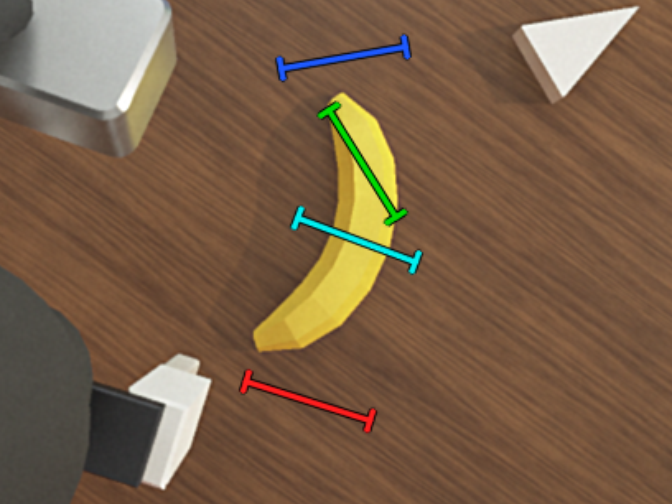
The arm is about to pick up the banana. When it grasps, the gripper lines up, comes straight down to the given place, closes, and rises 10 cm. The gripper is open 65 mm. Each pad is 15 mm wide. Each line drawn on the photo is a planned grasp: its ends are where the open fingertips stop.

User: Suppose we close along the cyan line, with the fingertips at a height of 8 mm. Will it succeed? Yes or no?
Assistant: Yes
